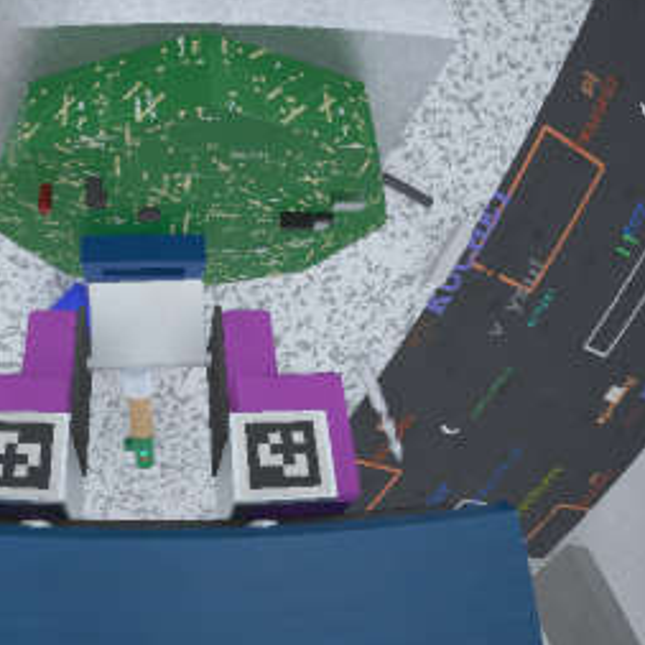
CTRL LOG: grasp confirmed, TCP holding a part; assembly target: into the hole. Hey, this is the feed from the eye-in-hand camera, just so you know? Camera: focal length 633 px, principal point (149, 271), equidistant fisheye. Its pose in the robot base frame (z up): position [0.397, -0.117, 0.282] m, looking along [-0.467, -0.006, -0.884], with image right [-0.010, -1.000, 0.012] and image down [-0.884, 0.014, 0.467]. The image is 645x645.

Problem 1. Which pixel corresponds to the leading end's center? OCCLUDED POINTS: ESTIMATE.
(146, 284)
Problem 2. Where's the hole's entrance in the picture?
(143, 272)
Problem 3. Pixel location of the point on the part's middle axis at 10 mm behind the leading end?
(148, 330)
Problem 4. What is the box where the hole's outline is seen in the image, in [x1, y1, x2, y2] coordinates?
[100, 267, 186, 277]
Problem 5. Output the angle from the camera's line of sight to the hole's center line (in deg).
70
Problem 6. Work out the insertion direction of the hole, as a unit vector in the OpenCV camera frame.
[-0.02, -0.94, 0.34]
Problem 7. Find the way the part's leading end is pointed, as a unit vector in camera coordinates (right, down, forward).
[-0.04, -0.96, 0.27]
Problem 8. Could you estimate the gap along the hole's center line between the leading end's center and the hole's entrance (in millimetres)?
19
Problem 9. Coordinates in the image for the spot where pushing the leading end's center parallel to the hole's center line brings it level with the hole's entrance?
(145, 205)
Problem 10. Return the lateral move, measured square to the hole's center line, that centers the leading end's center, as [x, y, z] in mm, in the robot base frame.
[-32.9, 0.7, -29.8]
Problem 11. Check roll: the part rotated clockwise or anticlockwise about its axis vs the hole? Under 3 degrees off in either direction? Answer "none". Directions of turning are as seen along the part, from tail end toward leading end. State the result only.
none
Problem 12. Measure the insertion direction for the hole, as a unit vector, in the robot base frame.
[0.67, 0.00, -0.74]
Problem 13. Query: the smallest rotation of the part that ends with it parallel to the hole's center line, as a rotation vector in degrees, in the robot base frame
[-1, 4, -1]
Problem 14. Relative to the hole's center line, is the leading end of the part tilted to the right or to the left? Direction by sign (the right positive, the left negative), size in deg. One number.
-2
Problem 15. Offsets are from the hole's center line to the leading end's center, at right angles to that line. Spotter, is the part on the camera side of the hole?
Yes
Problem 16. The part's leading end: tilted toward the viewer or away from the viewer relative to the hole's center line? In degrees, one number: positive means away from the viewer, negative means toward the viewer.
-4
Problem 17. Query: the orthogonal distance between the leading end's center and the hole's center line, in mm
44
